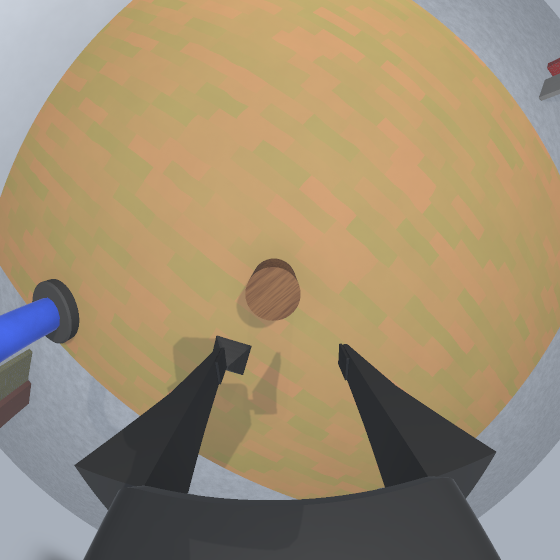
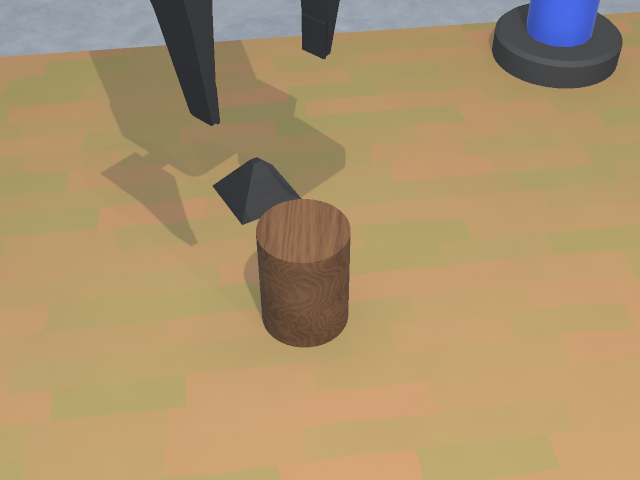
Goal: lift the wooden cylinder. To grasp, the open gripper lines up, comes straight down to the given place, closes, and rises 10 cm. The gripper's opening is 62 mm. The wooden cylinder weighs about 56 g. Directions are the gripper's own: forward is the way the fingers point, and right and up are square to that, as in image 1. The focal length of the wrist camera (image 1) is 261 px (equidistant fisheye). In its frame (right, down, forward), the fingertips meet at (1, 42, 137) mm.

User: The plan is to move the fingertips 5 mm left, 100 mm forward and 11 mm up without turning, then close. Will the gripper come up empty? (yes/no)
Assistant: no

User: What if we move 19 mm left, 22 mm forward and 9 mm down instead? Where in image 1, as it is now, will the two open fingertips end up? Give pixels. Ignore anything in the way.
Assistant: (205, 352) and (301, 351)

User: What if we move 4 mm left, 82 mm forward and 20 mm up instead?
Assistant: (238, 288) and (313, 285)
